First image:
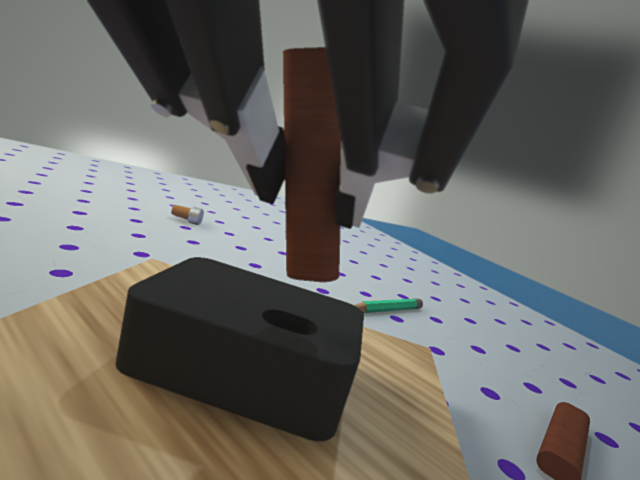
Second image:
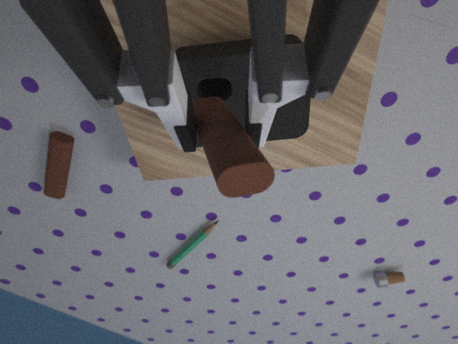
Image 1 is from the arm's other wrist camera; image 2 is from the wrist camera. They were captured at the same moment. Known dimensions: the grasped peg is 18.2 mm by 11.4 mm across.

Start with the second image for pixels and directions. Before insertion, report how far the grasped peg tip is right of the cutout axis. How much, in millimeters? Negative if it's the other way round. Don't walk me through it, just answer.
-2.3
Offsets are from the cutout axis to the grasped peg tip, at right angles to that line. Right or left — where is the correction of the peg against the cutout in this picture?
Right
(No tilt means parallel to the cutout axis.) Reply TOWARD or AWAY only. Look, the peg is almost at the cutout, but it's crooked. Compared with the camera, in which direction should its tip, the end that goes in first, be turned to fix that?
TOWARD
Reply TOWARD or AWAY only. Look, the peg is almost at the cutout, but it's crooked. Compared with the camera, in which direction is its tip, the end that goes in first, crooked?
AWAY
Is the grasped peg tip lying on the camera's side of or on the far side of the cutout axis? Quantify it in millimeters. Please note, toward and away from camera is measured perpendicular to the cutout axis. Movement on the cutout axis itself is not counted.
2.7 mm to the far side
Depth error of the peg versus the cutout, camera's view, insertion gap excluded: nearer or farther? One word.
farther
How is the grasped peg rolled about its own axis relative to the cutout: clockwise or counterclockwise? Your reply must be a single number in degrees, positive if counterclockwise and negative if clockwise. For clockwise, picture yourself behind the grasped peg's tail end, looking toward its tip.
-4
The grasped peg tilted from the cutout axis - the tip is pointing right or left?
Left
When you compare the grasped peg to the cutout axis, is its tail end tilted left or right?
Right
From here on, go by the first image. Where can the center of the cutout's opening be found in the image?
[290, 321]
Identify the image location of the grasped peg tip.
[312, 275]
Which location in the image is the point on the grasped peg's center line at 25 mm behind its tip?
[313, 202]
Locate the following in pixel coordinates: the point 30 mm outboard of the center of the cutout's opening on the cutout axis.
[313, 240]
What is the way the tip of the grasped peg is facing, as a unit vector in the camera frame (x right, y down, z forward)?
[-0.01, 0.96, 0.28]
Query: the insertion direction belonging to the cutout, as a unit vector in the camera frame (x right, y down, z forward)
[-0.27, 0.94, 0.22]
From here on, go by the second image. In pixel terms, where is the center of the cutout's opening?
[214, 90]
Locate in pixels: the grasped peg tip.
[207, 108]
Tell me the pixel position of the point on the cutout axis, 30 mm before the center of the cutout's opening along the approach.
[211, 115]
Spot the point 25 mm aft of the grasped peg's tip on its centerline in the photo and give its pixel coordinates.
[217, 126]
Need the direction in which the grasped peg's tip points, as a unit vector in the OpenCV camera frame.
[-0.23, -0.50, 0.83]
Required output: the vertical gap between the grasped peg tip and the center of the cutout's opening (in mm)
17.9
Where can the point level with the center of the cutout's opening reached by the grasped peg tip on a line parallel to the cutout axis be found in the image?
[209, 94]
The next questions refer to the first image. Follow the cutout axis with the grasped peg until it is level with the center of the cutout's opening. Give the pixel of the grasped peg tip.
[299, 322]
